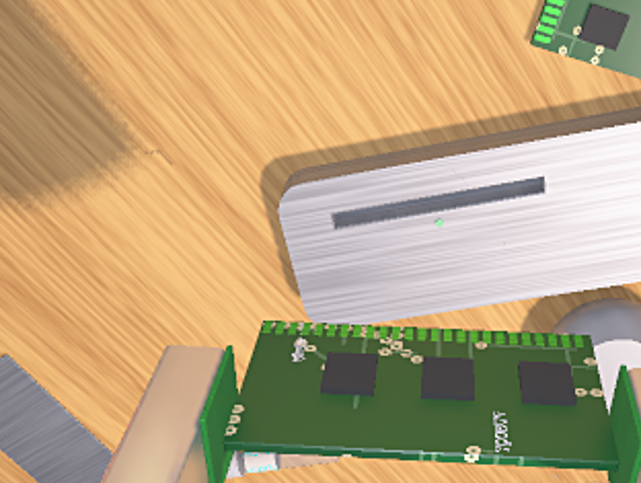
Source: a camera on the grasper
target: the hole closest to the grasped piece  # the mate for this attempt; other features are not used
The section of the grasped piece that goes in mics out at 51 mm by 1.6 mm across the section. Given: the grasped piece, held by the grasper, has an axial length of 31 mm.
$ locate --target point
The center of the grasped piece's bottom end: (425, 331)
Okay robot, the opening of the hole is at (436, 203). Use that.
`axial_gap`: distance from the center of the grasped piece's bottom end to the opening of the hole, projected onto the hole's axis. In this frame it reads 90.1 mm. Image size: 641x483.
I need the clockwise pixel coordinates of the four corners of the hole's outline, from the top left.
(331, 214), (543, 177), (544, 192), (334, 228)
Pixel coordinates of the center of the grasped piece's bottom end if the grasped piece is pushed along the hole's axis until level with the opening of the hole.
(416, 137)
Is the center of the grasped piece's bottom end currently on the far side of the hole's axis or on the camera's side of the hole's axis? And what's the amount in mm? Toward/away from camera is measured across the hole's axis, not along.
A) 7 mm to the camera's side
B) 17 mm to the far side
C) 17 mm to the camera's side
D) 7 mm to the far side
C
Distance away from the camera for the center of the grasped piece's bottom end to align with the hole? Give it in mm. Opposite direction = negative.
17
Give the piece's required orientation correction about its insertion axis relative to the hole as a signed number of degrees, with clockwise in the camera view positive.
-11°
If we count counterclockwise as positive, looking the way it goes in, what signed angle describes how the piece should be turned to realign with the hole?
11°
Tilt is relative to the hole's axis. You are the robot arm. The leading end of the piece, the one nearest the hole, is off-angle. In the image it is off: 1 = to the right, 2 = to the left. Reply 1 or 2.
1
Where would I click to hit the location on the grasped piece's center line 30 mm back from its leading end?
(419, 451)
